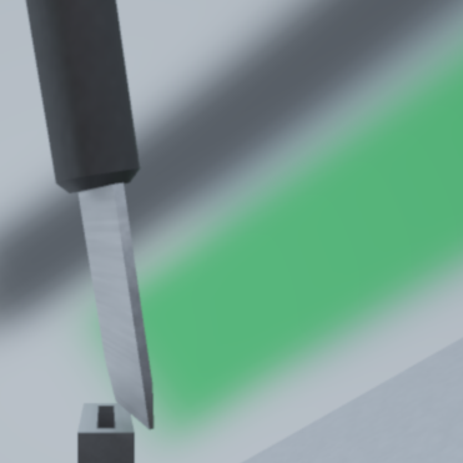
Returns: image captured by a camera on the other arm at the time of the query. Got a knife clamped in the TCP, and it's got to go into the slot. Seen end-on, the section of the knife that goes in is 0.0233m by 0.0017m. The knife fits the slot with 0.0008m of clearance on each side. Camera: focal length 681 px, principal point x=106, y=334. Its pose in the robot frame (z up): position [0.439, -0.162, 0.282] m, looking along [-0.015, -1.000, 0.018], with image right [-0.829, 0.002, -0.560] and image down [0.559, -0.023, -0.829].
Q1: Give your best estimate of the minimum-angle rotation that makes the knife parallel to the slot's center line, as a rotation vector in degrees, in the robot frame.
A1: [6, -9, 5]
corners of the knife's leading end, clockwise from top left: x=115, y=401, x=119, y=400, x=154, y=428, x=149, y=430
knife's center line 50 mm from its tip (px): x=89, y=130
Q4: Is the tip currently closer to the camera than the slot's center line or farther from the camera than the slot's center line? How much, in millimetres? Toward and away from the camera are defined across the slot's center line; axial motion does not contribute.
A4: closer, 6.0 mm
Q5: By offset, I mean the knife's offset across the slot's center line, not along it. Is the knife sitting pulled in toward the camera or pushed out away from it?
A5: Pulled in toward the camera, 6.0 mm.
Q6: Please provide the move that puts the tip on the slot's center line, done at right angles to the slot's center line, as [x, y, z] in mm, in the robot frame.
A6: [3.8, -6.1, 3.2]
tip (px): x=133, y=413
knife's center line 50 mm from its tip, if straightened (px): x=134, y=133
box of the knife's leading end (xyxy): [115, 400, 154, 430]
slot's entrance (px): x=106, y=416
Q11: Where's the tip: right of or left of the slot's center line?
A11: right
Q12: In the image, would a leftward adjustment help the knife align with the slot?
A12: Yes
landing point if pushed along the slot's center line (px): x=133, y=422
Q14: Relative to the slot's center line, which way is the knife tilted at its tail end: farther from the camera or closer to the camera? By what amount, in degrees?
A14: closer, 8°
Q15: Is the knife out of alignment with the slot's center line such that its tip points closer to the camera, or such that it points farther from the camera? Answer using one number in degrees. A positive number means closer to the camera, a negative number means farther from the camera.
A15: -8
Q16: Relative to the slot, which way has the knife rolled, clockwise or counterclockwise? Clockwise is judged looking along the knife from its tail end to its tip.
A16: counterclockwise
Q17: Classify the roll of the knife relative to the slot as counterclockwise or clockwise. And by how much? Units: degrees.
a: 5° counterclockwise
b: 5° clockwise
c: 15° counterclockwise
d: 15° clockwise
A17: c
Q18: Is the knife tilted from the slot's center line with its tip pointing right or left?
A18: right
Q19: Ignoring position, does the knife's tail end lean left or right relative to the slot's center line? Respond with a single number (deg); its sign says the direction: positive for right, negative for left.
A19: -9
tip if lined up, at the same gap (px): x=106, y=408
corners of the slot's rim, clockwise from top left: x=98, y=405, x=113, y=405, x=115, y=428, x=96, y=428
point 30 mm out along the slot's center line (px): x=106, y=257
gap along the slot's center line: 1.5 mm
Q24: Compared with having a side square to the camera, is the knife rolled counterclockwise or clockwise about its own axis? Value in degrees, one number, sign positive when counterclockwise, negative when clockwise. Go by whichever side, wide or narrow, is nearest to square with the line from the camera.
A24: +15
